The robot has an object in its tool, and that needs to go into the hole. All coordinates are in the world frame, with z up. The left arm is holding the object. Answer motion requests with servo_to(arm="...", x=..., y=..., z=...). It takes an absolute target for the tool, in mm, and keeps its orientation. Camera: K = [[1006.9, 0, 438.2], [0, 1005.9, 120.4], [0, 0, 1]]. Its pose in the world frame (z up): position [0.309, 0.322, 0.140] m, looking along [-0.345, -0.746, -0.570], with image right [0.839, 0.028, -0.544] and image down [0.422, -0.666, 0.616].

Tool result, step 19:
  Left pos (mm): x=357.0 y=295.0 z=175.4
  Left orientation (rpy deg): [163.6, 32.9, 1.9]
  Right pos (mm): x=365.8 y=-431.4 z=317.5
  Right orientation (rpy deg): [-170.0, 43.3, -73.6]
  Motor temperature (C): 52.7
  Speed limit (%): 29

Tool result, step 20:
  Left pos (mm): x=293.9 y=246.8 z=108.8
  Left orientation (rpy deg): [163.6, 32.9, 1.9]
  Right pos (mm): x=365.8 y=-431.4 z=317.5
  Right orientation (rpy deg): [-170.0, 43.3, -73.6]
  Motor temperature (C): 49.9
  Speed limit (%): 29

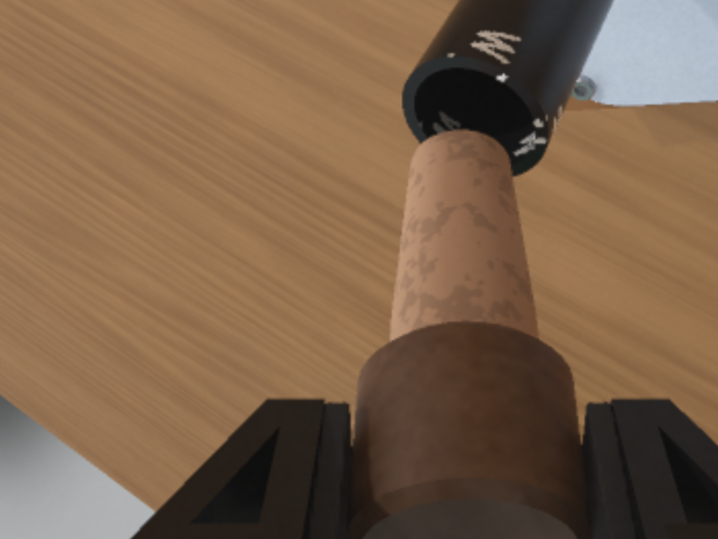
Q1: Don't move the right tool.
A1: servo_to(arm="right", x=365.8, y=-431.4, z=317.5)
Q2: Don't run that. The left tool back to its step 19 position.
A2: servo_to(arm="left", x=357.0, y=295.0, z=175.4)
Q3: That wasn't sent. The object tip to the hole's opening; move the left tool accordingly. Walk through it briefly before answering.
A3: Now at x=293.9 y=246.8 z=108.8
Move by x=-1.1 y=2.7 z=-4.2
x: 293.9 - 1.1 = 292.8
y: 246.8 + 2.7 = 249.5
z: 108.8 - 4.2 = 104.6
So: servo_to(arm="left", x=292.8, y=249.5, z=104.6)
